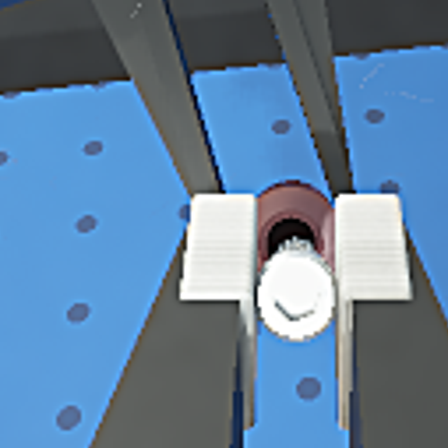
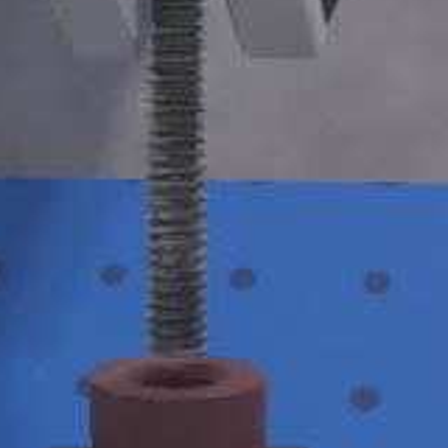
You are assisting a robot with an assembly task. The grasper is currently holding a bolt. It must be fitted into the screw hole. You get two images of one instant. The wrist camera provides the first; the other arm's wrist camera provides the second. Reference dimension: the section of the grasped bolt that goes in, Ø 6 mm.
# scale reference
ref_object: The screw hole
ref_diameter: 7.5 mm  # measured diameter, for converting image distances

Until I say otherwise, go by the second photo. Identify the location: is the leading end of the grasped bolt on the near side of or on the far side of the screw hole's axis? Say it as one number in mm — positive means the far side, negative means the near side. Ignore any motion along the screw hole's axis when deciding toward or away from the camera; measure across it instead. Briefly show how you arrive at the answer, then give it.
Tip at (176, 350), screw hole at (178, 374)
Gap along the axis ≈ 1.9 mm
Pushed straight in, it lands at (176, 369)
Its miss has a component of 5.5 px to the far side
Scale that way ≈ 2.67 px/mm
Offset = 5.5 / 2.67 = 2.1 mm
Answer: 2.1
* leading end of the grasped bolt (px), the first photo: (296, 258)
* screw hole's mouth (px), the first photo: (290, 244)
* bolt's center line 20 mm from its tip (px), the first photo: (296, 273)
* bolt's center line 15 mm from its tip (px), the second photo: (176, 187)
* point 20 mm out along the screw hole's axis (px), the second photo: (178, 153)
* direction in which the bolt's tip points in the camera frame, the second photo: [0.00, 0.94, 0.34]
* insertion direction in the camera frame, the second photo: [0.00, 0.94, 0.34]
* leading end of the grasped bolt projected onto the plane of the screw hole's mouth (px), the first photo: (296, 257)

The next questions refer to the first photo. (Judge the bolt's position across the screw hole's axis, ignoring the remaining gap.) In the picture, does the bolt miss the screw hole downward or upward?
It misses downward in the picture.

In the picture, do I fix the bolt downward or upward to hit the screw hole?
Fix it upward in the picture.

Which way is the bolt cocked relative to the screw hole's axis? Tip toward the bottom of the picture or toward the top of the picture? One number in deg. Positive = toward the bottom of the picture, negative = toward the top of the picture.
0
